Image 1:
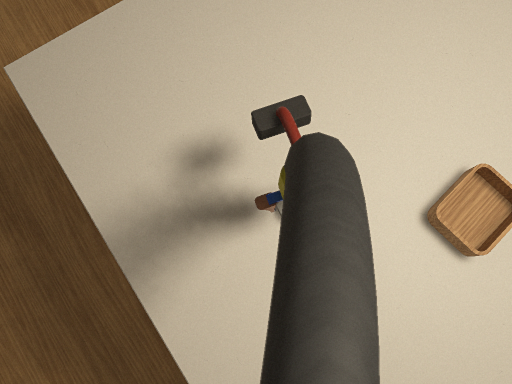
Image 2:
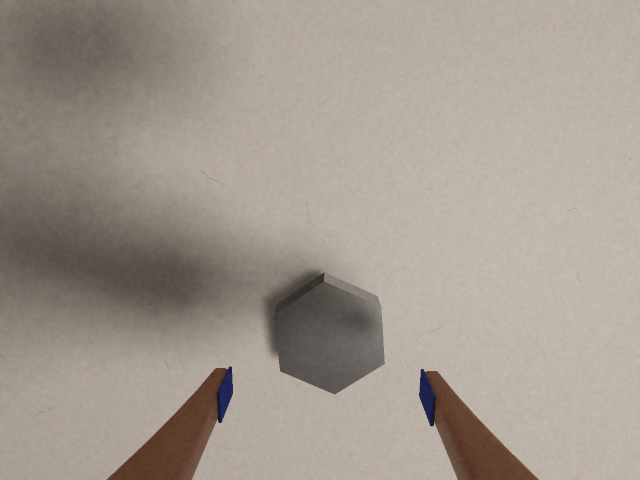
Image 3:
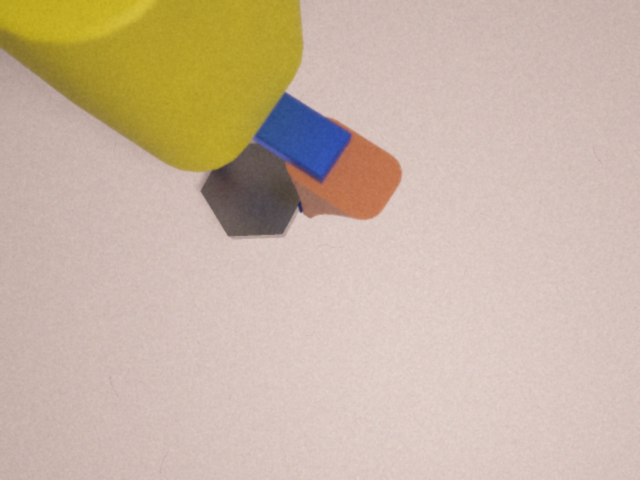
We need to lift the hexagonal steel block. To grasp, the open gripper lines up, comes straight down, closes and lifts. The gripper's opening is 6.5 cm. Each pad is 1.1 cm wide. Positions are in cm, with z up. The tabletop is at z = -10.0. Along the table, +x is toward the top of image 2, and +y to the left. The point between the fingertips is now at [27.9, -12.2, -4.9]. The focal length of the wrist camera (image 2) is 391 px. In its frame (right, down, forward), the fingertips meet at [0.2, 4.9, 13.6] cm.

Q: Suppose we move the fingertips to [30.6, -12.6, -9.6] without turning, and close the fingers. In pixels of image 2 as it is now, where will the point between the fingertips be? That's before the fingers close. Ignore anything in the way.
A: [337, 266]

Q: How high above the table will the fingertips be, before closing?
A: 0.4 cm

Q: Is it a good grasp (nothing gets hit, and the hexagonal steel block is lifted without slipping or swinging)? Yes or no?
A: No

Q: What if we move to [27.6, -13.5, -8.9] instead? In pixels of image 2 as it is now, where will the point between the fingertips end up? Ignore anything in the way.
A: [357, 336]

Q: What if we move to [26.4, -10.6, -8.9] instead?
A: [291, 359]

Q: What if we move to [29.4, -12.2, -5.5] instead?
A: [326, 333]

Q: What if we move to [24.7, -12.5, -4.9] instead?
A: [334, 459]

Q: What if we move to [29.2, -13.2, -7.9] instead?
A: [349, 310]

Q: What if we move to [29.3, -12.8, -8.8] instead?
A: [341, 300]

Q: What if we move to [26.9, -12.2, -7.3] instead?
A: [326, 369]
